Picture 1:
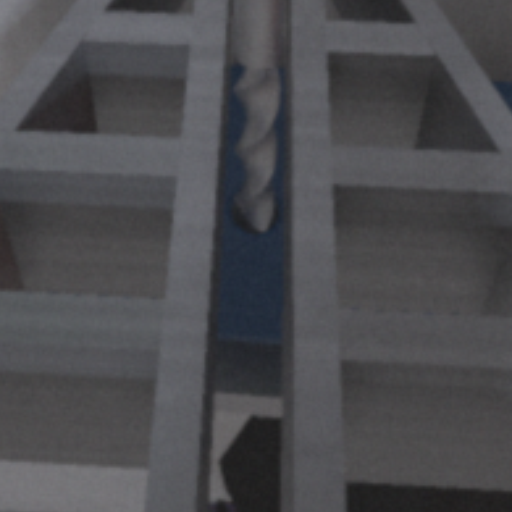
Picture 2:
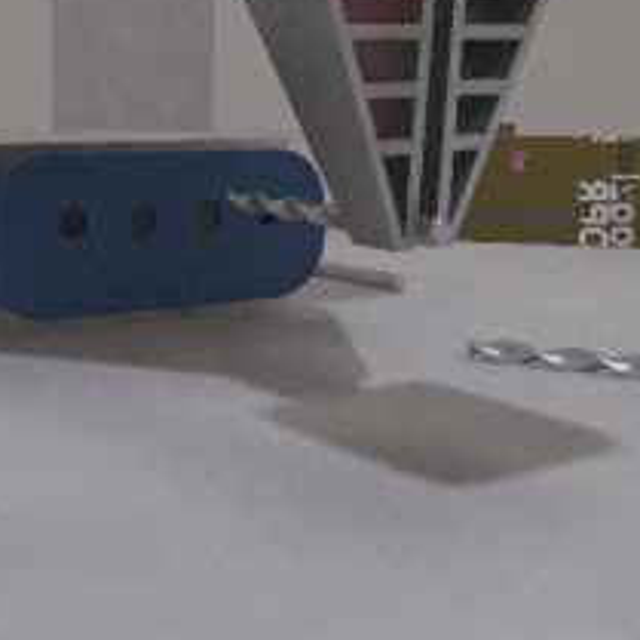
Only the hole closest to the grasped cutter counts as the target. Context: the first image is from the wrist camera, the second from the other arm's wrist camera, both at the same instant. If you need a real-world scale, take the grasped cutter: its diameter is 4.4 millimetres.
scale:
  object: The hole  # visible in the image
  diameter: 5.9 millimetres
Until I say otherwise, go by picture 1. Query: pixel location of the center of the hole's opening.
(255, 206)
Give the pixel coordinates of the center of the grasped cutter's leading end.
(253, 213)
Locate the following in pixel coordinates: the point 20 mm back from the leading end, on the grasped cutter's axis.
(256, 119)
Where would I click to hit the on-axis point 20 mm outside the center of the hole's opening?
(255, 119)
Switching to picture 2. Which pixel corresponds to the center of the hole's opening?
(209, 215)
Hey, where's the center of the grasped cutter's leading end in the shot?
(232, 198)
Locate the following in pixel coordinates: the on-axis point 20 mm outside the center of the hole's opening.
(268, 226)
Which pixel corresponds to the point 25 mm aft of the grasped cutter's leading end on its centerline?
(310, 211)
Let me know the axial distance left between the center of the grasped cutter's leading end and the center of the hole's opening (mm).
8.1 mm
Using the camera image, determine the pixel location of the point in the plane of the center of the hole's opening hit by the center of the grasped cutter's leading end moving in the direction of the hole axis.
(209, 194)
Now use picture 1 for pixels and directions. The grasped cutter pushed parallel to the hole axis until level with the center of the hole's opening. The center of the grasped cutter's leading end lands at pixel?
(253, 245)
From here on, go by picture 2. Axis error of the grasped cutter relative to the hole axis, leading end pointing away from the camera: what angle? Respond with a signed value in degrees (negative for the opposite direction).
1
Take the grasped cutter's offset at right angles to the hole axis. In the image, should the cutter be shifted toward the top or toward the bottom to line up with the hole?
Toward the bottom
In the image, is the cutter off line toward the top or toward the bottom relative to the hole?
Toward the top
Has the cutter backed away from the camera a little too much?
No
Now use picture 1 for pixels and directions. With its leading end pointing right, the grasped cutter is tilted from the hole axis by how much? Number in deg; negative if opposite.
-1
